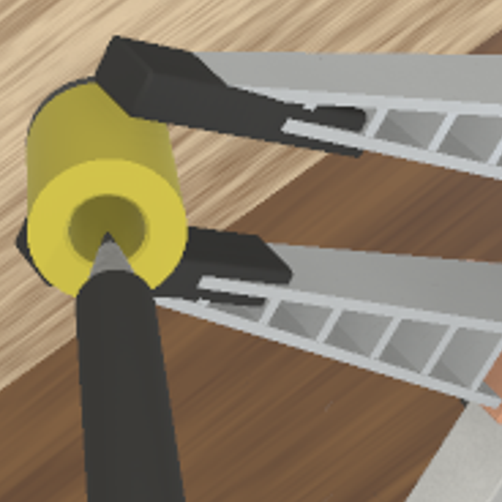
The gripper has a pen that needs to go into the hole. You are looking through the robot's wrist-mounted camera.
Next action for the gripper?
It's lined up and straight, so push it straight in.
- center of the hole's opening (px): (107, 232)
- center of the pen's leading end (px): (107, 235)
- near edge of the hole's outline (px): (103, 197)
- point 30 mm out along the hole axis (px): (121, 364)
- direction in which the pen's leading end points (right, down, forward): [0.01, -0.45, 0.89]
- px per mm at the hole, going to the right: 8.7
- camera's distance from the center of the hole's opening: 19.6 cm
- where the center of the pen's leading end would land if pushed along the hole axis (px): (107, 232)
